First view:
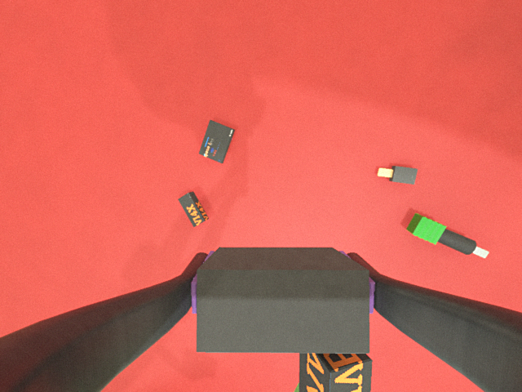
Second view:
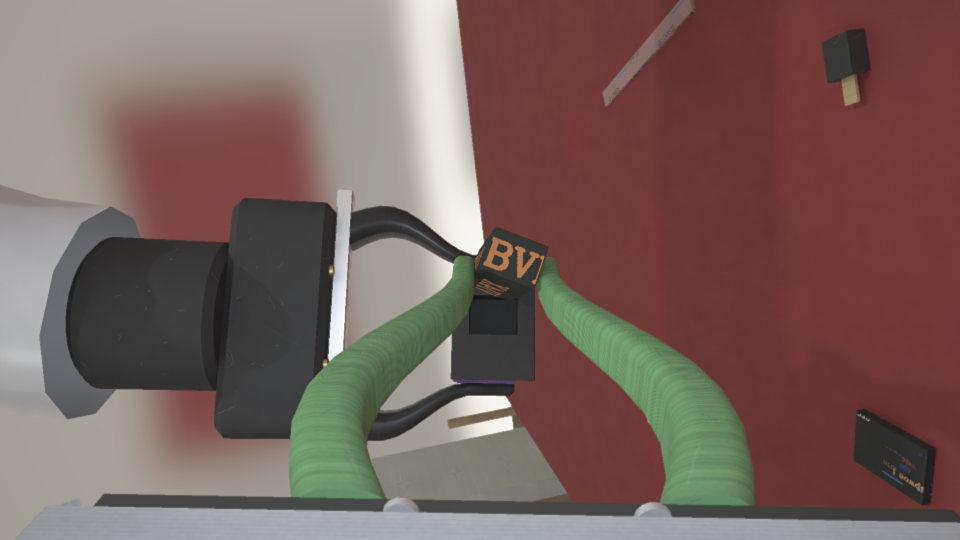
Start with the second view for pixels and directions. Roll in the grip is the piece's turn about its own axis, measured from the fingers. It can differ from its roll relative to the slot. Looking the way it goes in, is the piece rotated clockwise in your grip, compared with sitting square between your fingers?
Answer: Yes
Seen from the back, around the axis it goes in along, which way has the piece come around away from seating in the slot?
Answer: Clockwise
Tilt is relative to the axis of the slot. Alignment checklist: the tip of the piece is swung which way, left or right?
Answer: left
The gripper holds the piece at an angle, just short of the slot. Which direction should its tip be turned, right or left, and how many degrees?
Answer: Right, 8 degrees
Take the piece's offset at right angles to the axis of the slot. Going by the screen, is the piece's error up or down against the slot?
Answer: The error is up on the screen.
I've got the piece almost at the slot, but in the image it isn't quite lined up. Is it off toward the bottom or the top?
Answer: top
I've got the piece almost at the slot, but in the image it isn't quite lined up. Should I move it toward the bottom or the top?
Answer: bottom
